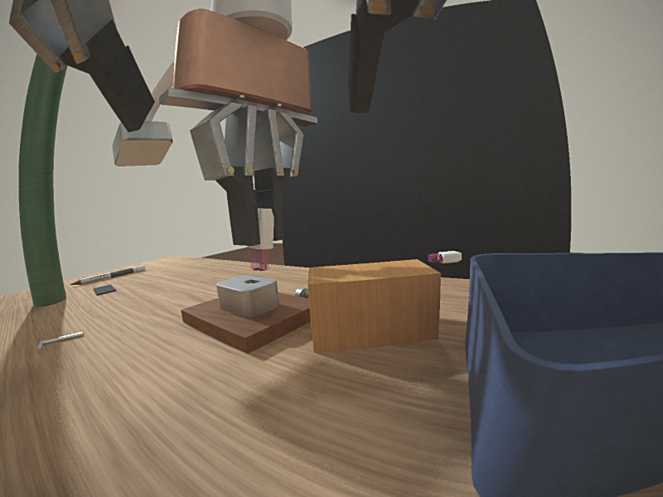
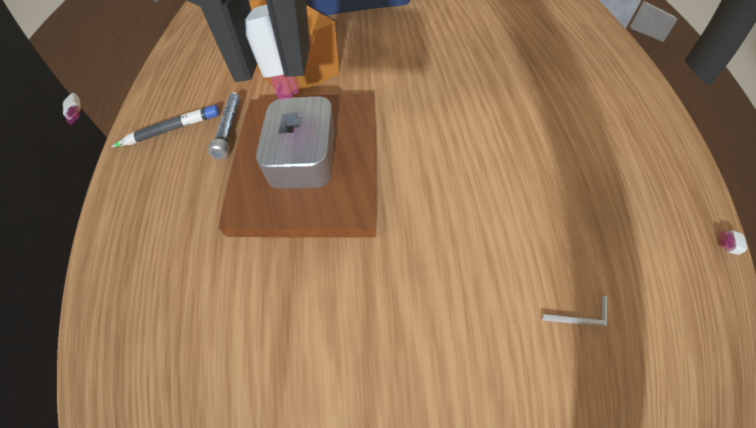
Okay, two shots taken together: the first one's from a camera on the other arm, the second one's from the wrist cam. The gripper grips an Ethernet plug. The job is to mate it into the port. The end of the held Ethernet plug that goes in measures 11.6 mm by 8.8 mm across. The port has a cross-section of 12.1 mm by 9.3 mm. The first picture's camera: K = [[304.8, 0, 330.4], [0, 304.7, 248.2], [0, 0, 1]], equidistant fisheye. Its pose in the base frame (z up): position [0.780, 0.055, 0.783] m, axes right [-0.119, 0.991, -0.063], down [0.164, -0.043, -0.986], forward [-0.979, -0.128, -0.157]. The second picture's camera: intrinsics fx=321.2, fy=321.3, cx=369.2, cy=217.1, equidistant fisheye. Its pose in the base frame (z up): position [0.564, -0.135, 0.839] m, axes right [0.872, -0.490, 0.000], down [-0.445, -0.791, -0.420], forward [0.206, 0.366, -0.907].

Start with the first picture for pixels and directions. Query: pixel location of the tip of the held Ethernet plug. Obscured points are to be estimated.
(259, 269)
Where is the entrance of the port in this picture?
(252, 281)
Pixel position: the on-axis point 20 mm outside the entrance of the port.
(248, 254)
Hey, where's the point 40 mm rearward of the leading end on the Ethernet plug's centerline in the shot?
(261, 211)
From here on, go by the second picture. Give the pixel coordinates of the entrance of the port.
(287, 123)
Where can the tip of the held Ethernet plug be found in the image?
(287, 91)
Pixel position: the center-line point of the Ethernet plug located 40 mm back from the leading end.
(261, 16)
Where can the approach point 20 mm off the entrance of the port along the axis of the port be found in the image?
(278, 92)
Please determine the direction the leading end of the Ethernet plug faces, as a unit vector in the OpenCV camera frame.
[0.10, 0.48, 0.87]
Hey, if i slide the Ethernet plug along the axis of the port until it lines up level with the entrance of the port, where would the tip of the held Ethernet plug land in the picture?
(291, 106)
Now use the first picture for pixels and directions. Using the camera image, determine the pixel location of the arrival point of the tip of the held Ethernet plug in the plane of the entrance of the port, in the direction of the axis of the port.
(261, 283)
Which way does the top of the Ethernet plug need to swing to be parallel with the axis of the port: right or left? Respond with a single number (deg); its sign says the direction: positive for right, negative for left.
-7
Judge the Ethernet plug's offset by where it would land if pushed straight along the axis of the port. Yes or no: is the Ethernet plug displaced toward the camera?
Yes
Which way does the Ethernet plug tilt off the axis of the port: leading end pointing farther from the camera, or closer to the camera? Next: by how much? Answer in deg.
0 degrees
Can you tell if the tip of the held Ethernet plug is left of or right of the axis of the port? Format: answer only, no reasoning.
right
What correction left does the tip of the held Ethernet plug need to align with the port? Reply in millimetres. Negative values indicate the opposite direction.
6.4
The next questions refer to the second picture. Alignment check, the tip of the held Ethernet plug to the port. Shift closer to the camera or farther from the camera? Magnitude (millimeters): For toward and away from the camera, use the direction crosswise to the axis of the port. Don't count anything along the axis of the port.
closer, 10.0 mm
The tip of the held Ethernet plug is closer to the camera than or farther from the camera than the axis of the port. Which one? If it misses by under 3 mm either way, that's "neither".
farther
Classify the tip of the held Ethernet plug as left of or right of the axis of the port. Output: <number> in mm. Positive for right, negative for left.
4.1
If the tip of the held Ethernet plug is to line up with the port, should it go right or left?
left
